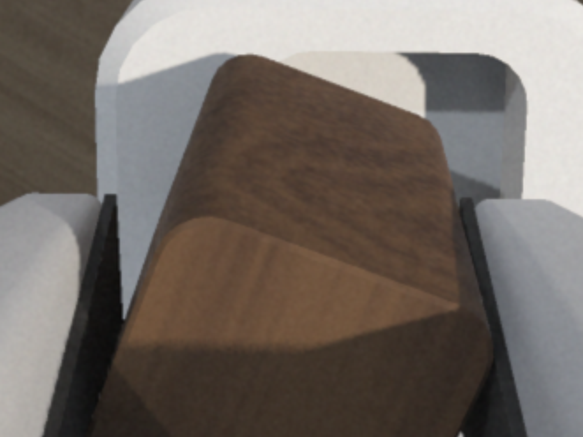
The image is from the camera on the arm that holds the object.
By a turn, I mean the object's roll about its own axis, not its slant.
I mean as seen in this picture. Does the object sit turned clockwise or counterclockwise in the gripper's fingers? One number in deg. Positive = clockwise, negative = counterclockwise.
+20.2
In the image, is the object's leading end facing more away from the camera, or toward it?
away
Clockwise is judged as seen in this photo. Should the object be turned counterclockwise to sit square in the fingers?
yes
